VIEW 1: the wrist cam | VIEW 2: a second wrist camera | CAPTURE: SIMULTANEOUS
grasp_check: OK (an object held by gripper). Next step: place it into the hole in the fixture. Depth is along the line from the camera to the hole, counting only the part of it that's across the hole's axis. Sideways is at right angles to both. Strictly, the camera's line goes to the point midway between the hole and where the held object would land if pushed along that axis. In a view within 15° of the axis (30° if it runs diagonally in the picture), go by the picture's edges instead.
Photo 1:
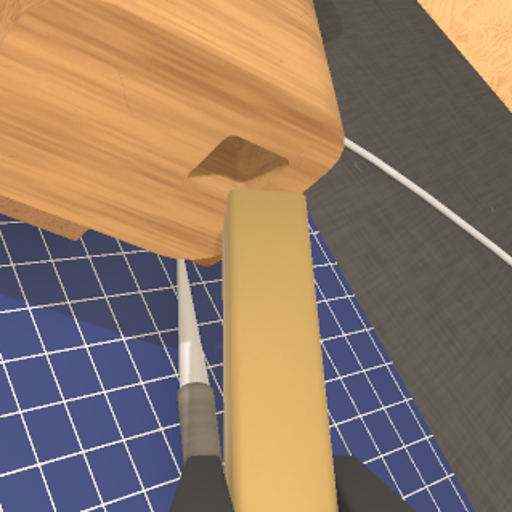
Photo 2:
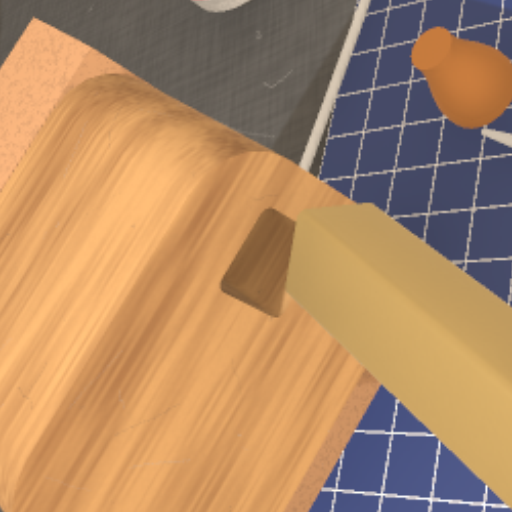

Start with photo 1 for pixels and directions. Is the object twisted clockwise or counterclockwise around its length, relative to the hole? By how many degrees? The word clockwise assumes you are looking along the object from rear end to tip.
31° counterclockwise

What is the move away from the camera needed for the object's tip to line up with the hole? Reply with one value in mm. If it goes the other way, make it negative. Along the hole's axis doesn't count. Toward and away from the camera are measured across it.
-6

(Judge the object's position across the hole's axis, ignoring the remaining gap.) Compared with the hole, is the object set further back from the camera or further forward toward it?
Further back

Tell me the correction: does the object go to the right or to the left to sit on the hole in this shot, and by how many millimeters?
To the left, 3 millimeters

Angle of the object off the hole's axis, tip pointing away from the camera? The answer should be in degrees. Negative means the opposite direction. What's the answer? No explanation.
5

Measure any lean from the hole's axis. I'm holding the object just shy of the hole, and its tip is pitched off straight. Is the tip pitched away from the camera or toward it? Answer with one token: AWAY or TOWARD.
AWAY

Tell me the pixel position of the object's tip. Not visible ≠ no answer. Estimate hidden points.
[262, 214]

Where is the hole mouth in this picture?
[237, 169]

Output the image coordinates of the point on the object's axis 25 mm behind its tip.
[268, 324]

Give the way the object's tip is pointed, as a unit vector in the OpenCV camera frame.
[0.09, -0.71, 0.70]

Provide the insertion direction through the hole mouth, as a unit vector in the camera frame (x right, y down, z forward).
[0.01, -0.76, 0.65]

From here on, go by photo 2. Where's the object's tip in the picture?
[328, 246]

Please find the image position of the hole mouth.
[273, 263]

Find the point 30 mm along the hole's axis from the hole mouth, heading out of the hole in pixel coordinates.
[399, 348]

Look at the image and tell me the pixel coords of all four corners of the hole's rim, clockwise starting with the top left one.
[266, 204], [326, 240], [279, 320], [215, 288]

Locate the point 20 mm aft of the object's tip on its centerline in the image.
[405, 311]

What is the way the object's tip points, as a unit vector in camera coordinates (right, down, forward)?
[-0.53, -0.32, 0.78]

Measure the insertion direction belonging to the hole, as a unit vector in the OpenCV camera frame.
[-0.60, -0.24, 0.76]

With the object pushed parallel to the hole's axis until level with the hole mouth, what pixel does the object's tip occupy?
[303, 231]

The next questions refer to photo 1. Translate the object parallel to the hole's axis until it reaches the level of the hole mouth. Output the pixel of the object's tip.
[258, 187]

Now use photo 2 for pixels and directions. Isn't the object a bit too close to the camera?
No
